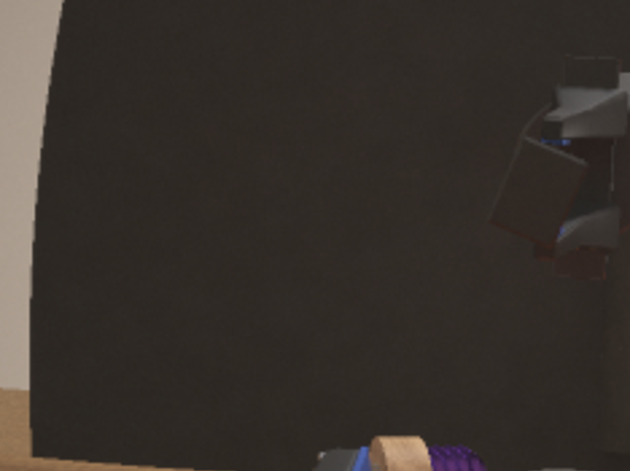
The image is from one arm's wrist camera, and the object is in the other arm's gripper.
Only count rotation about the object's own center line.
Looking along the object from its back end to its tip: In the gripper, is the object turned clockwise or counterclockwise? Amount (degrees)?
20.1° counterclockwise
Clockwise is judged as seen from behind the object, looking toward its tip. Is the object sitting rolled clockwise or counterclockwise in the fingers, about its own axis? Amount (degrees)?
20.1° counterclockwise
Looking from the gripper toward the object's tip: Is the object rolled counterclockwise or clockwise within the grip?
counterclockwise
